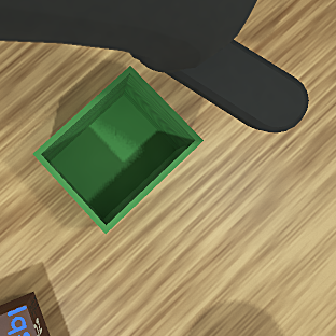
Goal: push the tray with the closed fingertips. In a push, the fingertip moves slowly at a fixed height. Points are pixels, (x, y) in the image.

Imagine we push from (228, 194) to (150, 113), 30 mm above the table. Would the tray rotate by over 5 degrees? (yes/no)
yes
